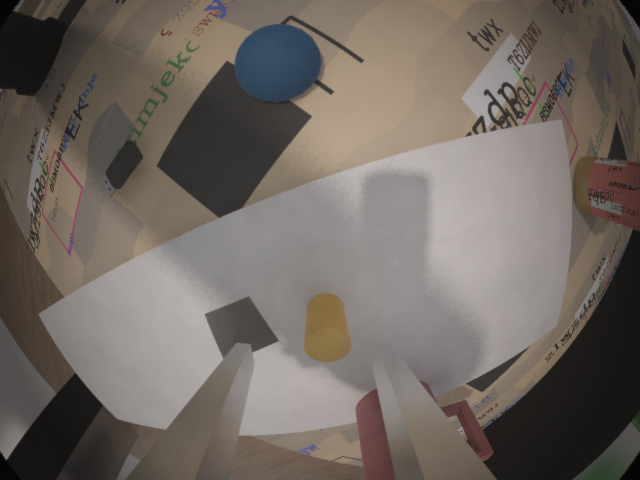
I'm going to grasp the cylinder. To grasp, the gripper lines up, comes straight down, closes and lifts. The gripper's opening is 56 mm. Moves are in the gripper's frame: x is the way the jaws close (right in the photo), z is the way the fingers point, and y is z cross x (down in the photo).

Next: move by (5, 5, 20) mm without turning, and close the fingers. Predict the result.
It's held firmly, and lifts cleanly.

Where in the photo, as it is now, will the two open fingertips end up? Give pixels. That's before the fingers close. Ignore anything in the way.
(271, 337) and (375, 335)

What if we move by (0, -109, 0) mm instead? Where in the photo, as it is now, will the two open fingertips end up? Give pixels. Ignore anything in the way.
(229, 93) and (389, 90)

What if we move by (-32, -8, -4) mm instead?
(185, 340) and (303, 349)

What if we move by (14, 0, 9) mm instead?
(284, 342) and (397, 338)
